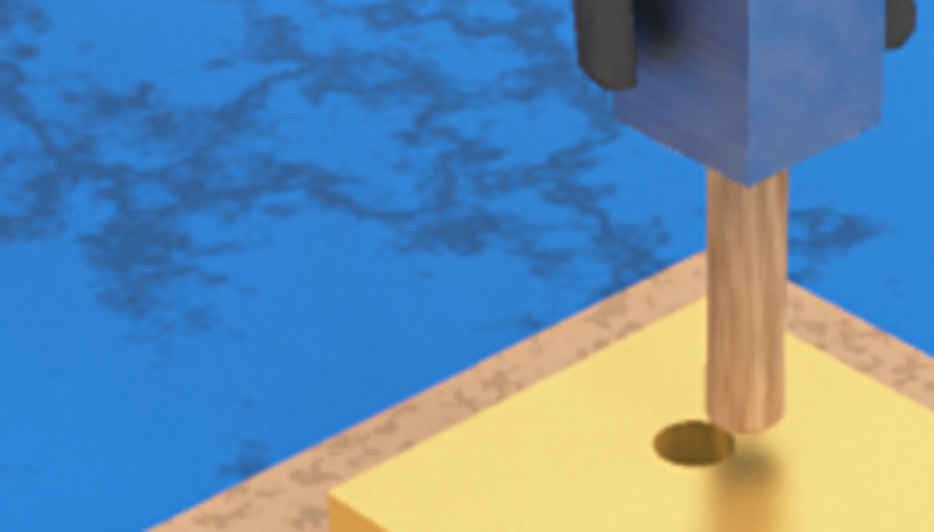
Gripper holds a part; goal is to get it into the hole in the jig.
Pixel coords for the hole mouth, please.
(694, 443)
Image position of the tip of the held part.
(745, 417)
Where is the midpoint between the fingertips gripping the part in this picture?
(750, 64)
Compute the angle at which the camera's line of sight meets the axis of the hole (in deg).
56
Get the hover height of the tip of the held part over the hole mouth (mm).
2.9
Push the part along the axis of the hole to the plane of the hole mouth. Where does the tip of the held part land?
(744, 438)
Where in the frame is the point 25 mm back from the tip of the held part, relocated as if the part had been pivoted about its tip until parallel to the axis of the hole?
(746, 228)
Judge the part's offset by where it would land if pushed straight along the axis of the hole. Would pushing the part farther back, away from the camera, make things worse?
Yes
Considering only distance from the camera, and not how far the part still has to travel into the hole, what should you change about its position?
Move it closer to the camera
